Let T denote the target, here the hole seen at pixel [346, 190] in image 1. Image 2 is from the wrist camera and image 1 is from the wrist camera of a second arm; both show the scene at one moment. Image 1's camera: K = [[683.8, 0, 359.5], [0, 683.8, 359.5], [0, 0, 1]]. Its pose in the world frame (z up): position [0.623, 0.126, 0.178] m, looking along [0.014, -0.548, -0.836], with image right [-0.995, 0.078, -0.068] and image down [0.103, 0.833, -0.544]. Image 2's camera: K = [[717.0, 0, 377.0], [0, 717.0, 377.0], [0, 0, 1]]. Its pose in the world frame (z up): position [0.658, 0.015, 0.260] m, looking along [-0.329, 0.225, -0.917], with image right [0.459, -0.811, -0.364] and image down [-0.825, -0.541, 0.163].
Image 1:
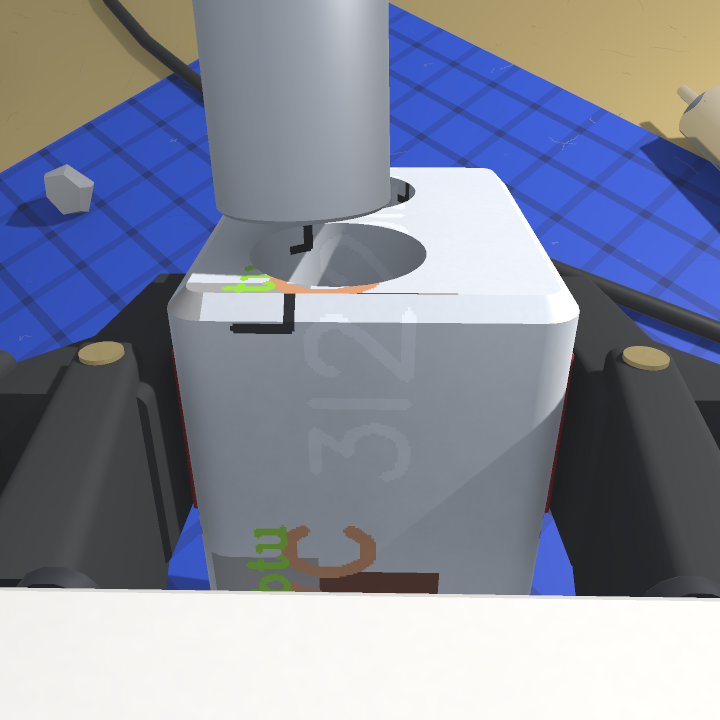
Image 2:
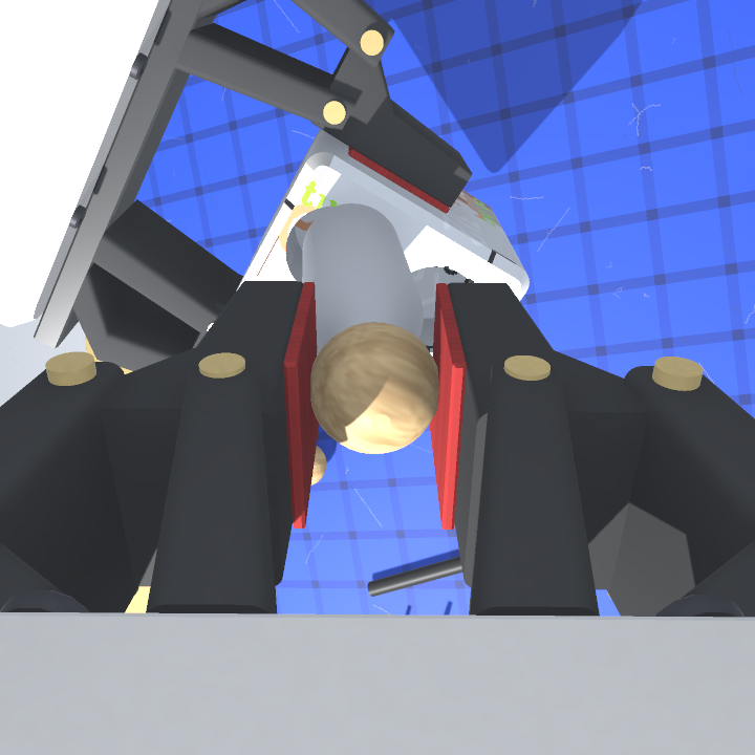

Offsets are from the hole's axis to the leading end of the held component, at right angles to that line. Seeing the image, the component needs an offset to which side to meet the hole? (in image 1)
The right
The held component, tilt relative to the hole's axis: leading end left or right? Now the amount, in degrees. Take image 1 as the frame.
right, 1°
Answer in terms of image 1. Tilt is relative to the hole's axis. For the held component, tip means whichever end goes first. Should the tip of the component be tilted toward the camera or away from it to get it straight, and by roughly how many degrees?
Away from the camera, 5°
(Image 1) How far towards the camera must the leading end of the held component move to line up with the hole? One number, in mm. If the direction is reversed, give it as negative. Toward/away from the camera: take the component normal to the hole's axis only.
-22.9
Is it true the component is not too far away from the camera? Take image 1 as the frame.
Yes
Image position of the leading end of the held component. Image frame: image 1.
(304, 205)
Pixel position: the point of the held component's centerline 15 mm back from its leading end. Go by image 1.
(295, 64)
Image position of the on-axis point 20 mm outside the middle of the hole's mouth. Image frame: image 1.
(344, 43)
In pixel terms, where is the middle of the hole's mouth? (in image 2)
(433, 310)
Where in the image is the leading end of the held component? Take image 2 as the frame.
(351, 251)
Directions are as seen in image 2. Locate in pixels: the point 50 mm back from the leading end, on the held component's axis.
(370, 363)
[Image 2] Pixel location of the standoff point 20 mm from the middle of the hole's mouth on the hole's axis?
(440, 349)
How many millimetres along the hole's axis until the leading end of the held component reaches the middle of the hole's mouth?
4.8 mm
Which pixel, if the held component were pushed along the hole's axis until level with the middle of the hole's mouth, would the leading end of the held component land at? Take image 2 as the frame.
(352, 243)
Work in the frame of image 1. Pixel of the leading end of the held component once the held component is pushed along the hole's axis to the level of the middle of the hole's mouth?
(305, 244)
